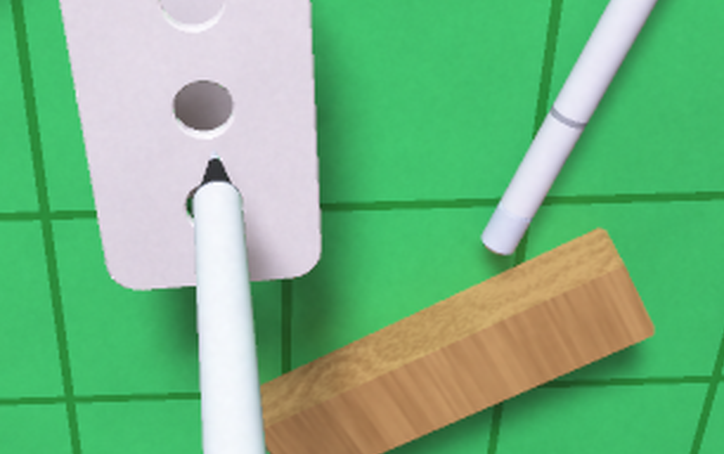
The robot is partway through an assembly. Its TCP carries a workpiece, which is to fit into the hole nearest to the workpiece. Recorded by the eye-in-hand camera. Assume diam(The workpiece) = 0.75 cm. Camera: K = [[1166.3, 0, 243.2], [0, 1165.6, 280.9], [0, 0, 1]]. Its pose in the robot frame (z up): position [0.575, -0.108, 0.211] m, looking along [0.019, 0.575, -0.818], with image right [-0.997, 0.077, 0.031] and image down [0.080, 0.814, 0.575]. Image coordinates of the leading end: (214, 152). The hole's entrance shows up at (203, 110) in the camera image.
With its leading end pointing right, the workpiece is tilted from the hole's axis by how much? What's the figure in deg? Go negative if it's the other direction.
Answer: -2
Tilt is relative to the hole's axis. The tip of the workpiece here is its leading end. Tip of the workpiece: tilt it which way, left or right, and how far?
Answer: 2° to the right
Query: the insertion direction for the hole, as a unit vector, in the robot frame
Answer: [0.00, 0.00, -1.00]
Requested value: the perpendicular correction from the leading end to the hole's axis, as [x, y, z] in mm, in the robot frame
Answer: [1.2, -4.9, 0.0]
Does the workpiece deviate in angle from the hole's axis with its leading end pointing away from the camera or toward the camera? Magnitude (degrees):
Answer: Toward, 4°
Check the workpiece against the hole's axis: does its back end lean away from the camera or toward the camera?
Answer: Away
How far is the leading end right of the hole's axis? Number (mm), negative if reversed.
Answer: +2
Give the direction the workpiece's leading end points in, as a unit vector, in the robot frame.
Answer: [0.02, -0.08, -1.00]
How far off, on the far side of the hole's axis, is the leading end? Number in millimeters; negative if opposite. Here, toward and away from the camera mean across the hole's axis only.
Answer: +5
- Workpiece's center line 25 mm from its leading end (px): (220, 247)
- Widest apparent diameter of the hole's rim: 60 px
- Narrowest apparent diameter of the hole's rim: 53 px
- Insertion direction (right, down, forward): [-0.03, -0.57, 0.82]
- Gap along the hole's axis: 6 mm
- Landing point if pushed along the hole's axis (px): (213, 135)
